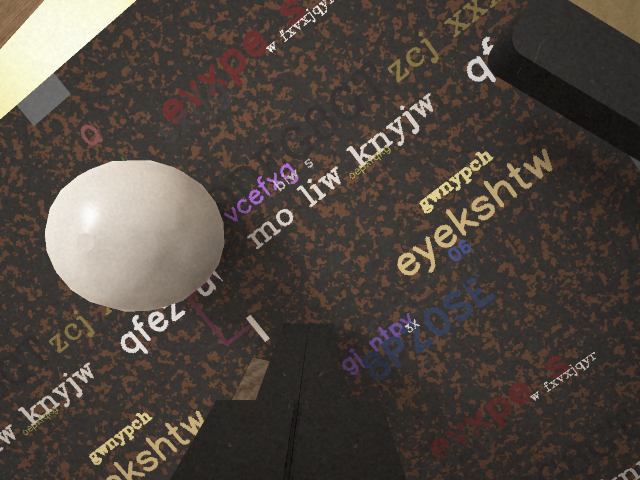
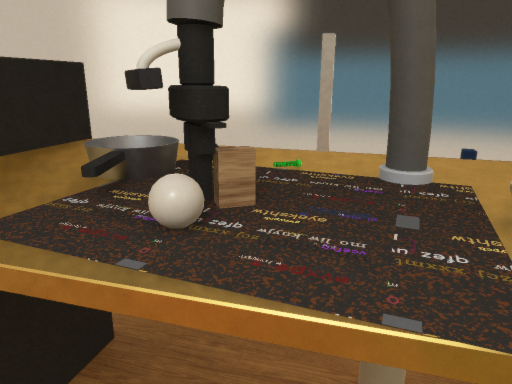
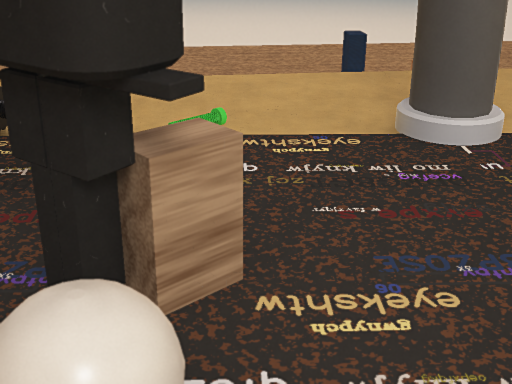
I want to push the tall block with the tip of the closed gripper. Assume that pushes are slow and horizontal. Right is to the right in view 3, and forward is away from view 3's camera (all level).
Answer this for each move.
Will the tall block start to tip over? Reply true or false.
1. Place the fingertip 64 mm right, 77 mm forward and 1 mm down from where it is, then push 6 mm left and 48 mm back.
false
